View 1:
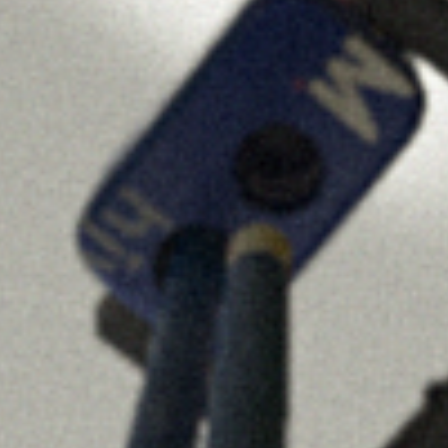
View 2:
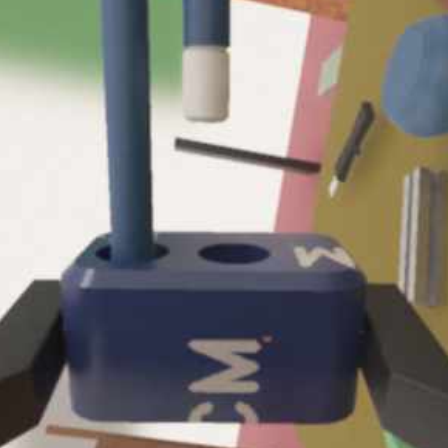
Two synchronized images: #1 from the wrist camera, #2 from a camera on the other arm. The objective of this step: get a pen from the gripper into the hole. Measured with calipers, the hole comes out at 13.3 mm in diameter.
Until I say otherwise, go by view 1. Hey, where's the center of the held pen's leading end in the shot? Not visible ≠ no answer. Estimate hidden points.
[261, 251]
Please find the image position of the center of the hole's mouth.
[279, 170]
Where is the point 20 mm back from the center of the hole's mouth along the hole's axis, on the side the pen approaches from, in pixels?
[277, 207]
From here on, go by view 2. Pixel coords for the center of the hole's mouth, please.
[234, 253]
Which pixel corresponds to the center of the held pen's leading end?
[206, 122]
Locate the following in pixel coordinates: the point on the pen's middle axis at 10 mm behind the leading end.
[206, 59]
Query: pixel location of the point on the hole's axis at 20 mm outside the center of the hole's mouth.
[236, 141]
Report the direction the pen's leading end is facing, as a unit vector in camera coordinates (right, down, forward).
[-0.02, 0.97, 0.25]
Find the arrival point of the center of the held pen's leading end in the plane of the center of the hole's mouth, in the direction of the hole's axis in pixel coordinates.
[206, 255]
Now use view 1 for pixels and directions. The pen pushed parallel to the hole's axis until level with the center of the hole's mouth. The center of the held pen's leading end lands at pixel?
[264, 204]
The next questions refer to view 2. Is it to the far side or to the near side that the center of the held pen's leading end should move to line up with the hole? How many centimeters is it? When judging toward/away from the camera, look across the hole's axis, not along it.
0.14 cm to the far side
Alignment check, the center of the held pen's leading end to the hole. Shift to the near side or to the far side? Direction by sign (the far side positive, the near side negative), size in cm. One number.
0.14
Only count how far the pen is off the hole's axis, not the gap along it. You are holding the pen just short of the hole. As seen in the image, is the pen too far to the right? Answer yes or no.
No
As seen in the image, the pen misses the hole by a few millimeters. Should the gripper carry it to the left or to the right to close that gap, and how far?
To the right, 5.1 mm
